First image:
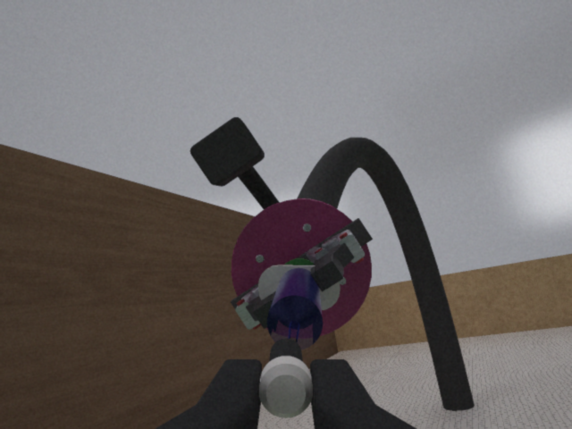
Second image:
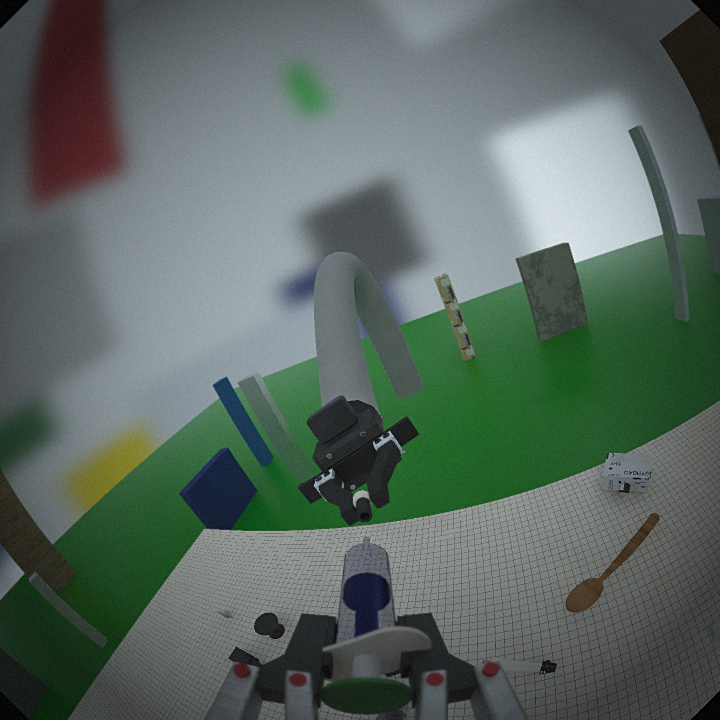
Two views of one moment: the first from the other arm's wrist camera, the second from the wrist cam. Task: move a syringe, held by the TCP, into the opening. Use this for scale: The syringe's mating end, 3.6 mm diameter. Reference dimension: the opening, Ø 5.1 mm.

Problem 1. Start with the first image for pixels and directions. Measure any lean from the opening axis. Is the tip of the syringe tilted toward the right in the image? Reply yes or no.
no

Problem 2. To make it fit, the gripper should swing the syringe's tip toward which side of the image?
Right

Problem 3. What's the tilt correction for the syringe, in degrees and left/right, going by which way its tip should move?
3.4° right

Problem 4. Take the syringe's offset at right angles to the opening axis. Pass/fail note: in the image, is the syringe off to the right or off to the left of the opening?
Off to the right

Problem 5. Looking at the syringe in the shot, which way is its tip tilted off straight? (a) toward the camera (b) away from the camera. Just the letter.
b

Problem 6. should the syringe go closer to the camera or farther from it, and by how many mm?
closer to the camera, 2 mm
